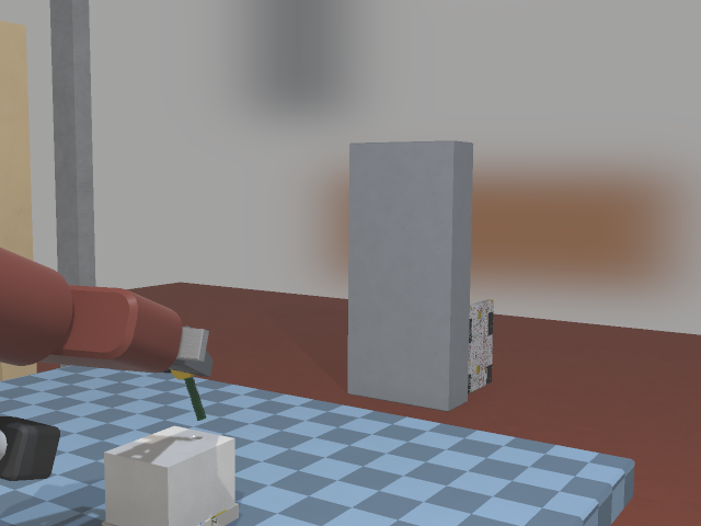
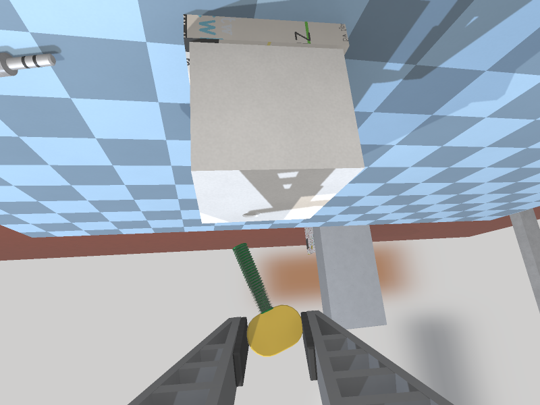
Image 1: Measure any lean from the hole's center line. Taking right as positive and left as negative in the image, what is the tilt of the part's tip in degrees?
17°
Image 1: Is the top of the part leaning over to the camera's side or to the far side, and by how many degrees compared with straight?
To the far side, 9 degrees.
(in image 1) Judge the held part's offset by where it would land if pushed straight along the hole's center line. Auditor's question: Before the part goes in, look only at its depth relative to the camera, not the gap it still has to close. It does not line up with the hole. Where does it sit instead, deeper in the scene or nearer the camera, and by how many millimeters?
Nearer the camera, 5 mm
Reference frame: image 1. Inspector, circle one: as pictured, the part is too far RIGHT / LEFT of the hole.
Right
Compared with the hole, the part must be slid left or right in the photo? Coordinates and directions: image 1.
Left
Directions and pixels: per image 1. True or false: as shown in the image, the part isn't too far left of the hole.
True
